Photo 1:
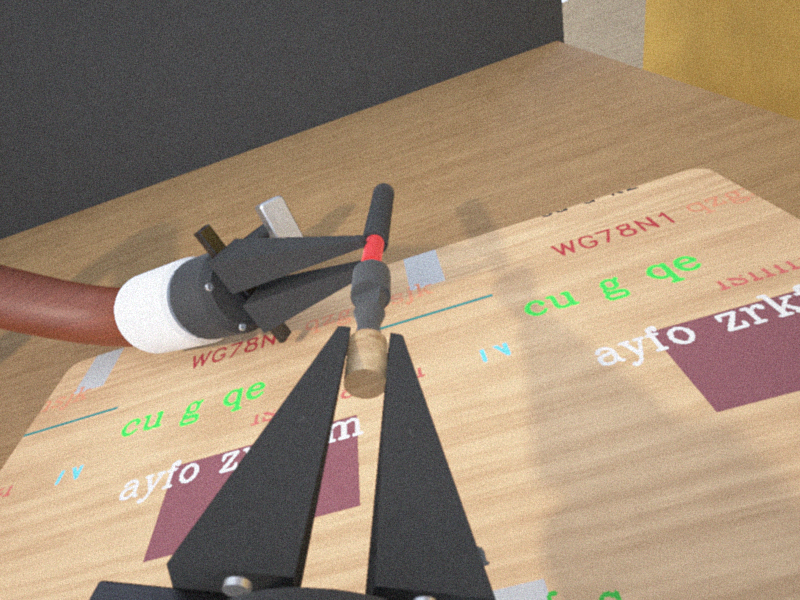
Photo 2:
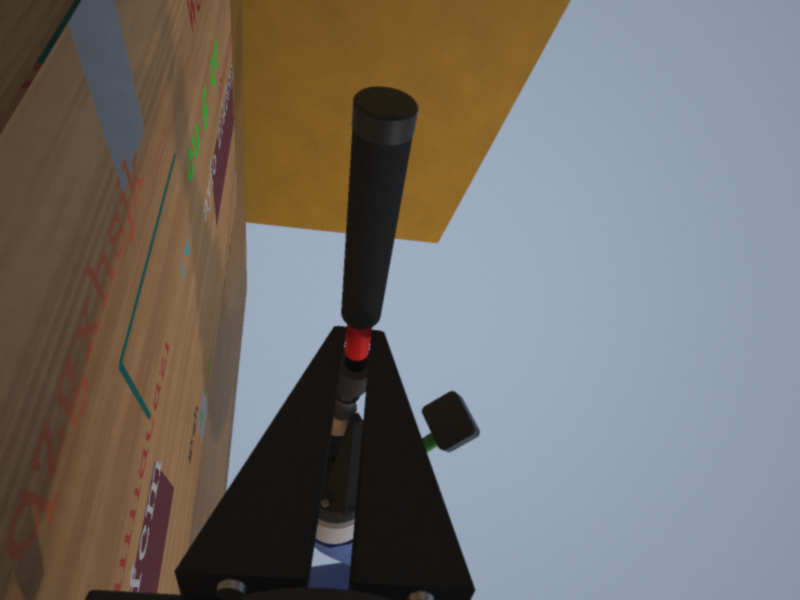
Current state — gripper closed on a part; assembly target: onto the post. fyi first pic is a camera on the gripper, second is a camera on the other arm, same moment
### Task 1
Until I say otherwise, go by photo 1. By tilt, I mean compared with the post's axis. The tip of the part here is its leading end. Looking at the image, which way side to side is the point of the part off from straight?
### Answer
Left
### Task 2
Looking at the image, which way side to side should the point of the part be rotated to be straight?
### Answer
Right
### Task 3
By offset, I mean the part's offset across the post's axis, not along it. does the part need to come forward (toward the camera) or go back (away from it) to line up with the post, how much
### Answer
back, 1 mm
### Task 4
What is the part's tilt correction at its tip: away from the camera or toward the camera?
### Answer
The tip needs 3° away from the camera.
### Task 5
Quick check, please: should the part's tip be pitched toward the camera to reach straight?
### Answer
No
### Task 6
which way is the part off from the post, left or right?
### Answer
right
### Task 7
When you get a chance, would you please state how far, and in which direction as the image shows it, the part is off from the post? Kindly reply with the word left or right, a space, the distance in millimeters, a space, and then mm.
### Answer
right 1 mm
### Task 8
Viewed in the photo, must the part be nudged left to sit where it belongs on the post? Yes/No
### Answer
Yes
